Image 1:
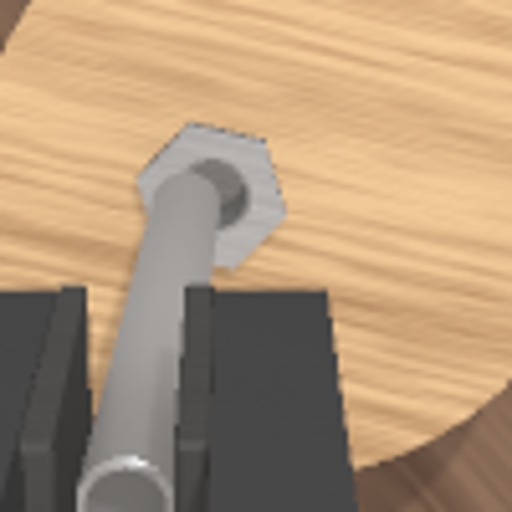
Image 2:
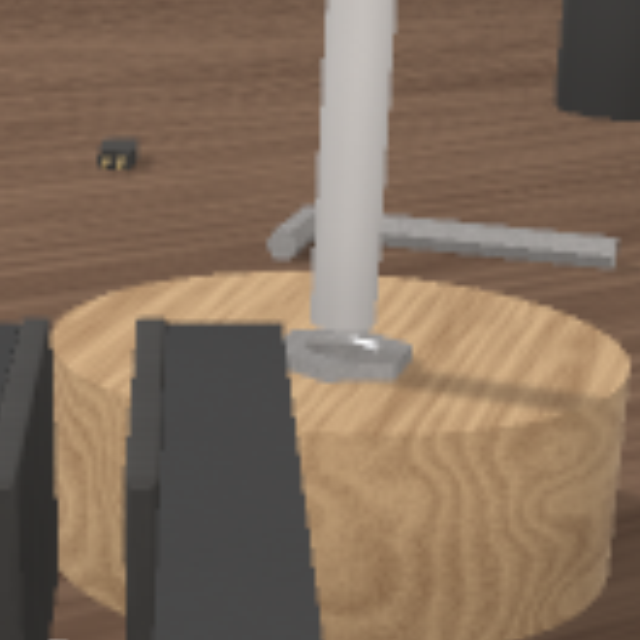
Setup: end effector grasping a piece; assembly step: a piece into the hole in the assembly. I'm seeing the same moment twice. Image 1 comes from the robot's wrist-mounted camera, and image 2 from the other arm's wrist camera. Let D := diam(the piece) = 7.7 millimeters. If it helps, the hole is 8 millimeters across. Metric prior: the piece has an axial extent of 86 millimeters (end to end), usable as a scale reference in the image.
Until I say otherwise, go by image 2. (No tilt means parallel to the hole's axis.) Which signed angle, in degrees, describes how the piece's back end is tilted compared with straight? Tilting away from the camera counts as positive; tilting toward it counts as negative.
-2°
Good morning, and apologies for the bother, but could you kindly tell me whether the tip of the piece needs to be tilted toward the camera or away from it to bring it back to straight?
Toward
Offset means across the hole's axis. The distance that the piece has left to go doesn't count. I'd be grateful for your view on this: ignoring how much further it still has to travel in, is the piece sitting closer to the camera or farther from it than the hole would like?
closer
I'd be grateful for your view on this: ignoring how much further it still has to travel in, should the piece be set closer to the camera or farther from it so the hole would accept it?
farther
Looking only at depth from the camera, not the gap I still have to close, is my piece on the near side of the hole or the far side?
It's on the near side.
